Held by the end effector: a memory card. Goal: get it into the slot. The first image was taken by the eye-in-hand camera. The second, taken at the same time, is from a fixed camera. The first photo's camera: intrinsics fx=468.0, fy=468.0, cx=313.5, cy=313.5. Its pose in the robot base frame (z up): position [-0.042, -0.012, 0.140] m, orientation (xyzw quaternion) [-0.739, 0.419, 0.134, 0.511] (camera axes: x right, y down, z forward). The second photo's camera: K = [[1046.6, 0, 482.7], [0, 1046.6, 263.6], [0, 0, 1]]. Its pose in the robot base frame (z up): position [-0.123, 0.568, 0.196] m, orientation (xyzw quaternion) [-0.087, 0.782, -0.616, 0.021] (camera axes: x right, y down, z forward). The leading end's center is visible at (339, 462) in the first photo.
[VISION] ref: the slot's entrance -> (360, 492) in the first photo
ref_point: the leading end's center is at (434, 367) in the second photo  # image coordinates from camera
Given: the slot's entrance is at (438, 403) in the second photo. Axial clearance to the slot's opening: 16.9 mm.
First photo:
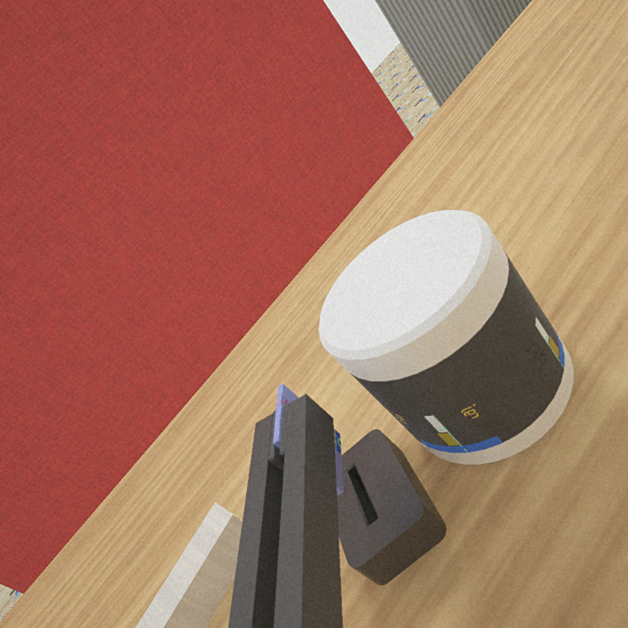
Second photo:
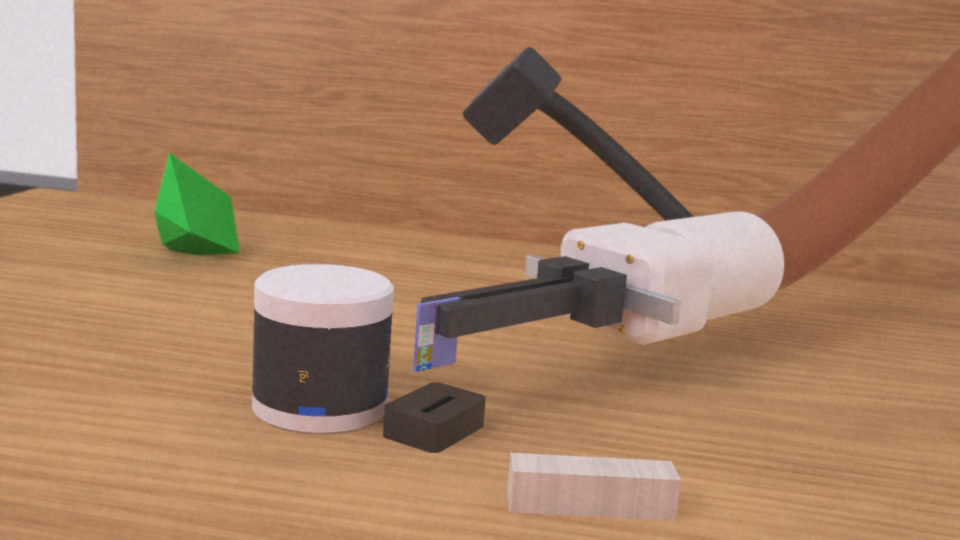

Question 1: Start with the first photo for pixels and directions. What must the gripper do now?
Turn the memory card 17° counterclockwise, as seen from its tail end. Move the memory card 3.3 mm down in the image and 1.5 mm farther from the camera. Then guide it straight in.

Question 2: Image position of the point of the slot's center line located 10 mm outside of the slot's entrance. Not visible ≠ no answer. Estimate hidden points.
(343, 478)

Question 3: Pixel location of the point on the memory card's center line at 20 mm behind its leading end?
(302, 431)

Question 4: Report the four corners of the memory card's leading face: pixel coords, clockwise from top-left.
(336, 436), (340, 434), (344, 492), (338, 495)

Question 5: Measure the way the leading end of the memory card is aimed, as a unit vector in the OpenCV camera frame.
[0.63, 0.64, 0.44]

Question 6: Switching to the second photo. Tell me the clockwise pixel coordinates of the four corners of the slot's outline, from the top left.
(419, 410), (449, 394), (456, 396), (426, 412)

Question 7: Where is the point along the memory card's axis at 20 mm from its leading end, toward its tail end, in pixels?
(437, 325)

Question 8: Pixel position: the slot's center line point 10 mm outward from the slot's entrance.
(439, 383)

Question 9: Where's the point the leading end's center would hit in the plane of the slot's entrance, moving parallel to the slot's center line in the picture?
(432, 401)

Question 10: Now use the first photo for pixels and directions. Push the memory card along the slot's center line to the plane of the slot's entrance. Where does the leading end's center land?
(368, 486)

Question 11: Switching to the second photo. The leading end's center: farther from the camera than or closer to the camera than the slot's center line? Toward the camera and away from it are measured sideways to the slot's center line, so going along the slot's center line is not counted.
Farther
